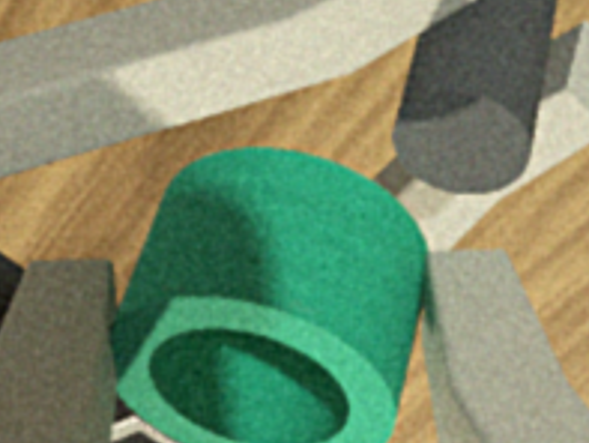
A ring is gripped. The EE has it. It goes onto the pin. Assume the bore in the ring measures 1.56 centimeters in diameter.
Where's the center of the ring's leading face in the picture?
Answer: (295, 242)

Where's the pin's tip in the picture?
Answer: (461, 145)

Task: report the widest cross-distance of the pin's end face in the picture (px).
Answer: 140

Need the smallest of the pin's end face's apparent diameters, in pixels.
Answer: 101

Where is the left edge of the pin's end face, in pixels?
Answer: (393, 127)

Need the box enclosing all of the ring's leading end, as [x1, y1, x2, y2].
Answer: [160, 144, 430, 326]

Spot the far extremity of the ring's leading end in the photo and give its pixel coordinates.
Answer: (280, 319)

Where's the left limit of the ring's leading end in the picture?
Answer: (161, 205)

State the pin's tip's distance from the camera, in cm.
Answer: 12.9 cm

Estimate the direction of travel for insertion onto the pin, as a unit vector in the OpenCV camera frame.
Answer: [0.18, -0.74, 0.65]

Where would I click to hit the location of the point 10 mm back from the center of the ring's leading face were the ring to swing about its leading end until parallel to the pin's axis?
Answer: (266, 336)

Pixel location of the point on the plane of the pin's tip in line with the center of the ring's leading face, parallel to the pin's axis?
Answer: (330, 127)
